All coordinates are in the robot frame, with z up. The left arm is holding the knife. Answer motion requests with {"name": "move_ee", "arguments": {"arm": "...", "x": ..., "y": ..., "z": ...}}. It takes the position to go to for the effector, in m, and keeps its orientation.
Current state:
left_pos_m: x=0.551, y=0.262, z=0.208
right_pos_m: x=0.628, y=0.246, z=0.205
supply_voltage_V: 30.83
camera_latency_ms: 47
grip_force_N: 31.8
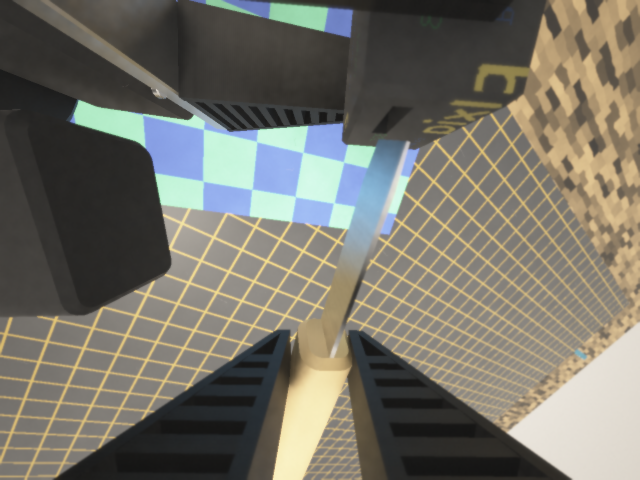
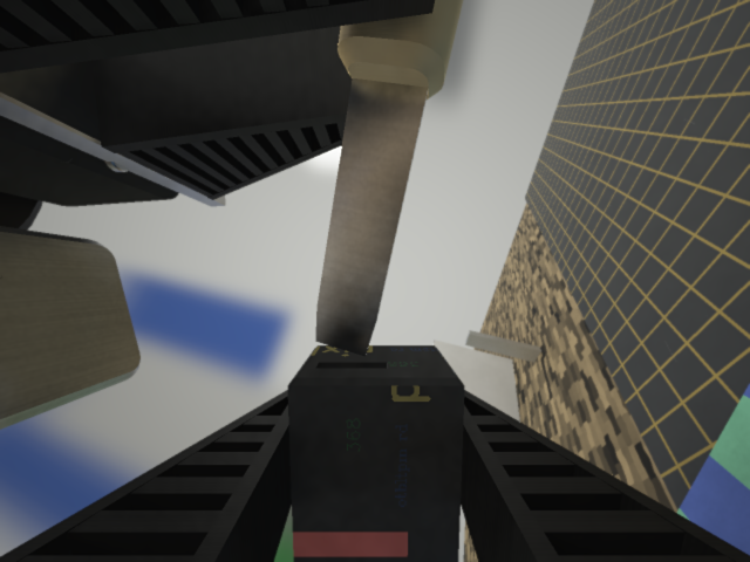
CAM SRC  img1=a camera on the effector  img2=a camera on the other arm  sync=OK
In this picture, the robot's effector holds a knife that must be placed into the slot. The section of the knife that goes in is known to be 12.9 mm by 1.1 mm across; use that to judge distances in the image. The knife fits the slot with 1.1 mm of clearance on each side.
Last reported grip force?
31.8 N
